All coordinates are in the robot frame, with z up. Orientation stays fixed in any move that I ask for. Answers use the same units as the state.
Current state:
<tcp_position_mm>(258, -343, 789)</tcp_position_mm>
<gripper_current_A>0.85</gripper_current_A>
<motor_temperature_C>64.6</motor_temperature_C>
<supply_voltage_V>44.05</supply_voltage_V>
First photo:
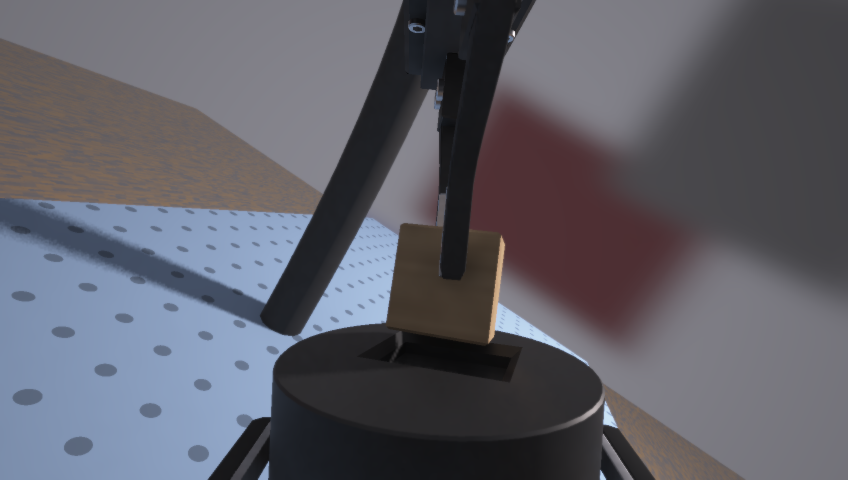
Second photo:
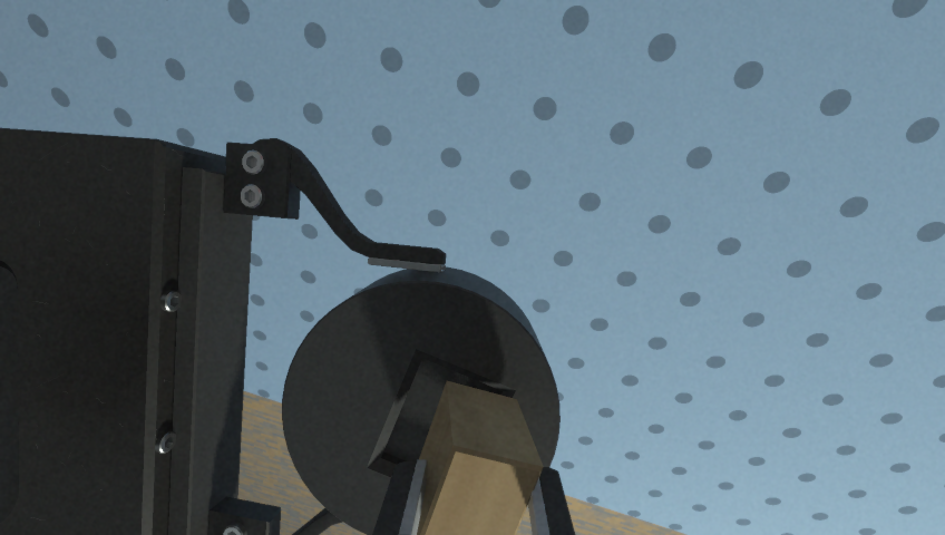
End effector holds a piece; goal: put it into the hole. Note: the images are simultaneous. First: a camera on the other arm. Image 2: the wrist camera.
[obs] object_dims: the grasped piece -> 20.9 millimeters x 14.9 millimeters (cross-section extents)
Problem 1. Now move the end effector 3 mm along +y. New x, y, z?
(258, -340, 789)
